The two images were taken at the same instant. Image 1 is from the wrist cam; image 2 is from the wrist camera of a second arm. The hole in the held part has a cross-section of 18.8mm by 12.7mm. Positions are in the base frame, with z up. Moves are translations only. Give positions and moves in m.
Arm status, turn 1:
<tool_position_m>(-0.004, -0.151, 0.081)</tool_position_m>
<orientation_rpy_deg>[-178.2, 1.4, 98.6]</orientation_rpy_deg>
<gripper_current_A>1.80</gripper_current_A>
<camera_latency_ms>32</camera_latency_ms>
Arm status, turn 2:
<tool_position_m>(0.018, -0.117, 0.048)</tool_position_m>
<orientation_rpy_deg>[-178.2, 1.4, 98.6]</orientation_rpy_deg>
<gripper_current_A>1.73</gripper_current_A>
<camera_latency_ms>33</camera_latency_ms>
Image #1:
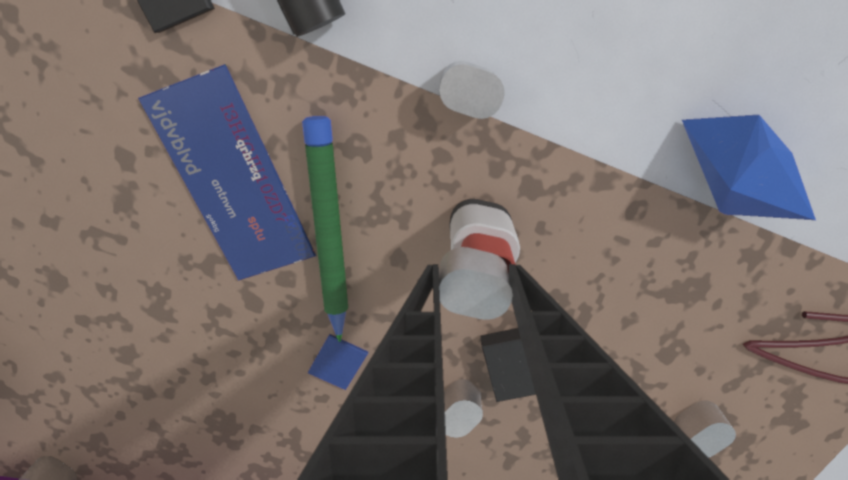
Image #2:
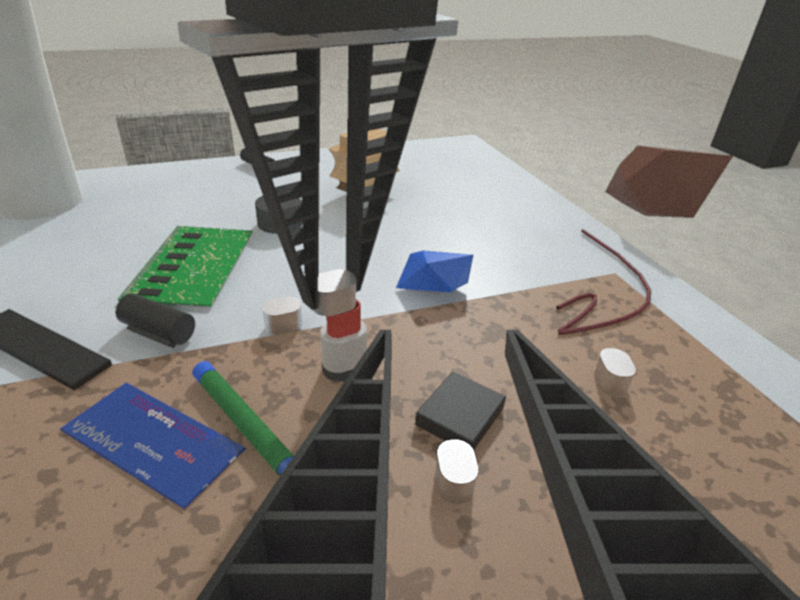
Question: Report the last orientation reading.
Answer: [-178.2, 1.4, 98.6]
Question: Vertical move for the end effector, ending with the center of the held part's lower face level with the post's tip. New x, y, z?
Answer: (0.018, -0.117, 0.045)
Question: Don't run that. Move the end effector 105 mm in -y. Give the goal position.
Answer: (0.018, -0.222, 0.048)
